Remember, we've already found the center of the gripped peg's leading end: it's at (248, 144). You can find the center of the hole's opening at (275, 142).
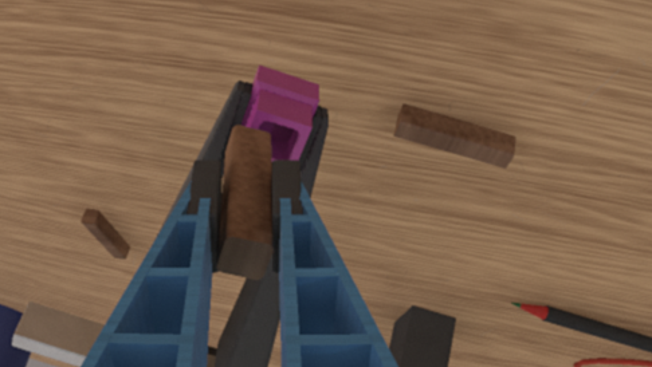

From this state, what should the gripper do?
Tilt the gripped peg's rear end 4° to the left, pivoting on its tip. Twist it 2° clockwise, as seen from its rear end. Move the gripped peg 6.6 mm to the right and 1.1 mm away from the viewer. Then slide it straight in.
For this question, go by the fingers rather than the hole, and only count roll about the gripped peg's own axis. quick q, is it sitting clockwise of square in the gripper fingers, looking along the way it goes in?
yes
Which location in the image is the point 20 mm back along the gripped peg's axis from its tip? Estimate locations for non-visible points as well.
(246, 192)
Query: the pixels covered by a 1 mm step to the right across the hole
4.0
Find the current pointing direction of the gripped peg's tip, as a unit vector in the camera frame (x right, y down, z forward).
[0.00, -0.58, 0.82]
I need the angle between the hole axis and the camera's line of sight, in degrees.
30
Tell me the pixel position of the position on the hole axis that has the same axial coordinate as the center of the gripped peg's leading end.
(274, 151)
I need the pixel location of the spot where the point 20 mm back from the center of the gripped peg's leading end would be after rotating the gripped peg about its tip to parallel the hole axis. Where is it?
(240, 190)
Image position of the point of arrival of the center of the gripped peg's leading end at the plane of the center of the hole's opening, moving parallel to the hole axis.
(249, 135)
